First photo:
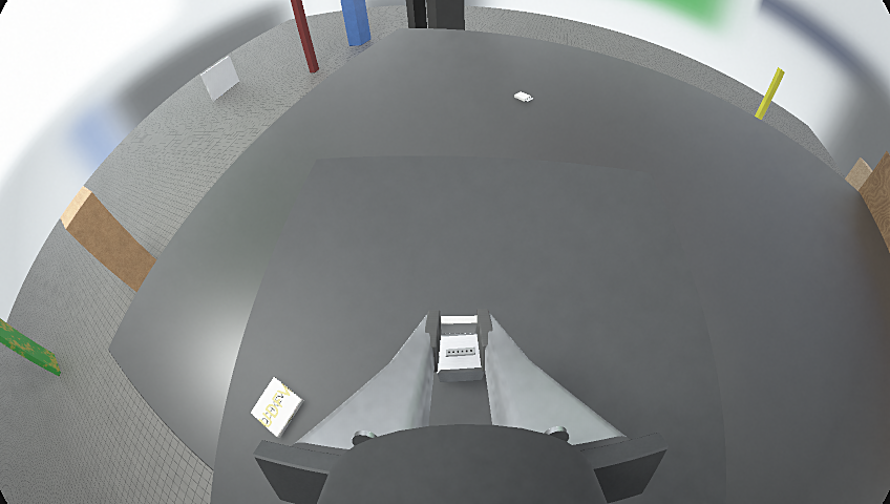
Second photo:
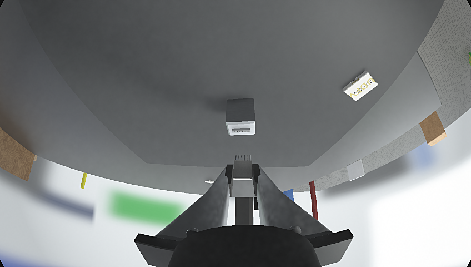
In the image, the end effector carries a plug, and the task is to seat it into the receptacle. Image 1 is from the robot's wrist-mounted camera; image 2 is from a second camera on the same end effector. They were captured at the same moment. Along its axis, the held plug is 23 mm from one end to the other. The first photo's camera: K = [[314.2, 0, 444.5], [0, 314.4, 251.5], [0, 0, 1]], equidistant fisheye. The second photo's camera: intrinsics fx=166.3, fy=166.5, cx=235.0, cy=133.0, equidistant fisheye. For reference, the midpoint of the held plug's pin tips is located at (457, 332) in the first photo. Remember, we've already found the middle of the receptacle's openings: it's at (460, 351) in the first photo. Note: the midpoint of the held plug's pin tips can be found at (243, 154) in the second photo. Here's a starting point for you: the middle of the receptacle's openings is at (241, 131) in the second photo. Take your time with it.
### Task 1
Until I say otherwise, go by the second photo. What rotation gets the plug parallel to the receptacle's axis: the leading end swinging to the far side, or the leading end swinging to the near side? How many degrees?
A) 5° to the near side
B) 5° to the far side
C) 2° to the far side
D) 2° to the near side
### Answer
A
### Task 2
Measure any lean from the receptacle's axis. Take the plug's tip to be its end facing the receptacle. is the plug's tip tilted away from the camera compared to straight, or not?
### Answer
yes
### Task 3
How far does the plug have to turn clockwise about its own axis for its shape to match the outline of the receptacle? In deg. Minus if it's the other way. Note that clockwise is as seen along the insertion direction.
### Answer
-3
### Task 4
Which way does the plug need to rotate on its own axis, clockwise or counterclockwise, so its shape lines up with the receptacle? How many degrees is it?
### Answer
Counterclockwise, 3°
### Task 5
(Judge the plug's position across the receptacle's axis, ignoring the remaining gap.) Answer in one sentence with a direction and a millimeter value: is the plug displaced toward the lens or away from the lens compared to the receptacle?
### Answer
It is displaced 3 mm away from the lens.
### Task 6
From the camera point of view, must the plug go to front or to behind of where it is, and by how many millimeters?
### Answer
To front, 3 mm
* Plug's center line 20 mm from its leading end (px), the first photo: (458, 321)
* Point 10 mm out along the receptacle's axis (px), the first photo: (460, 346)
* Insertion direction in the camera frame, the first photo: [0.04, 0.57, 0.82]
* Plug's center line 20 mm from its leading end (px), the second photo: (242, 175)
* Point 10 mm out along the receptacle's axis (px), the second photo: (241, 140)
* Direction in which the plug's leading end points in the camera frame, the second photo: [0.04, -0.82, 0.56]
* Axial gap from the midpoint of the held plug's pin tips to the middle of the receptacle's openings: 23 mm
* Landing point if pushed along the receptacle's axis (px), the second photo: (242, 133)
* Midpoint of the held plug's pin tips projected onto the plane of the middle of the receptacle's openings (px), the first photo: (457, 346)
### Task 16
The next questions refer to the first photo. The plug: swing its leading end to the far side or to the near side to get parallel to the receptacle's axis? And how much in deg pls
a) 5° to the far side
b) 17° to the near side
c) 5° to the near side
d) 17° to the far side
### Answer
c
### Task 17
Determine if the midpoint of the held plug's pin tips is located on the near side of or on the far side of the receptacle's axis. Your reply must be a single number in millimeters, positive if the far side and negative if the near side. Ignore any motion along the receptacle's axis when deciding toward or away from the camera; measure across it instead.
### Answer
3
